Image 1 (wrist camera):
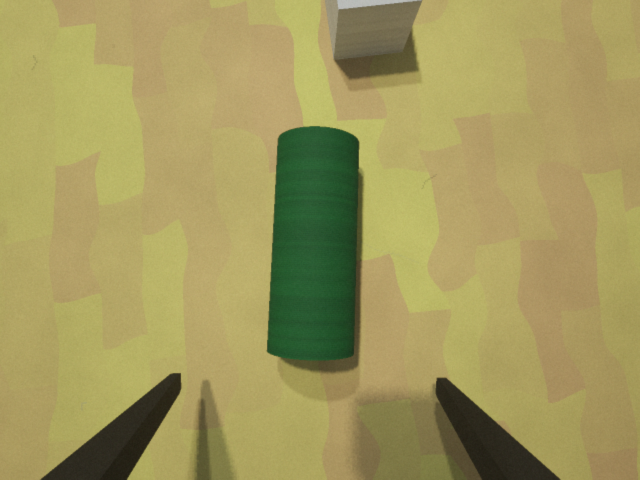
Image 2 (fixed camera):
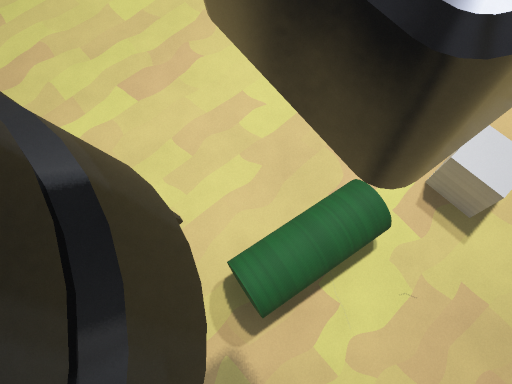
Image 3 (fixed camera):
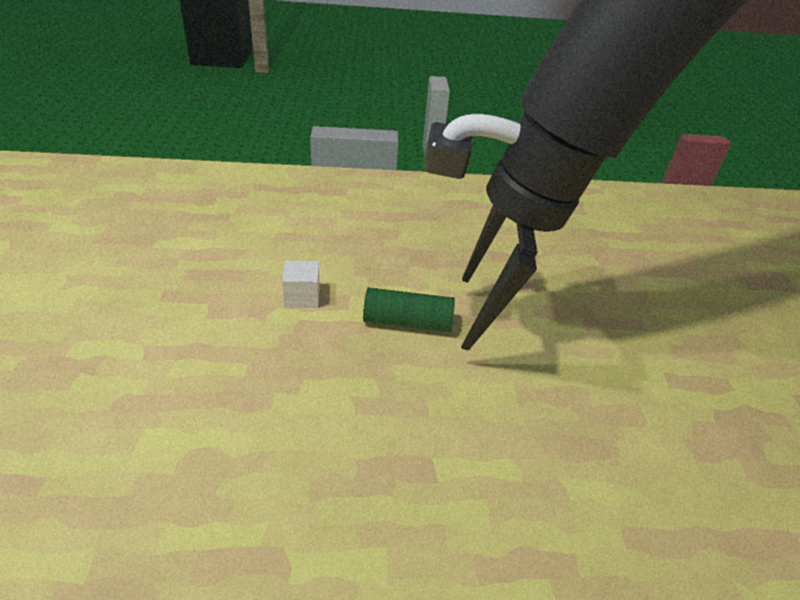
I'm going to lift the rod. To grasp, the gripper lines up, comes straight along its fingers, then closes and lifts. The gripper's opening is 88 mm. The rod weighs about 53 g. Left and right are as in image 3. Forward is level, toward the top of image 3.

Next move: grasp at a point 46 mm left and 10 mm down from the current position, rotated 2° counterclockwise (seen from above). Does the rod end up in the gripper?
Yes.
